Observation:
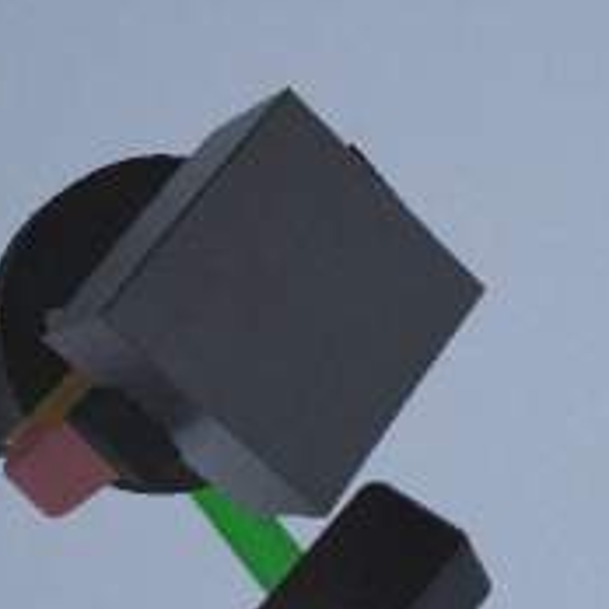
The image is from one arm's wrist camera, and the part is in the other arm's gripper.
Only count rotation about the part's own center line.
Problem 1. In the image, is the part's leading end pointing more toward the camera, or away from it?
toward

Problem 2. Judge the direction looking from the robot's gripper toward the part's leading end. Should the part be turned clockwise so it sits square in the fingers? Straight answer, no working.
no
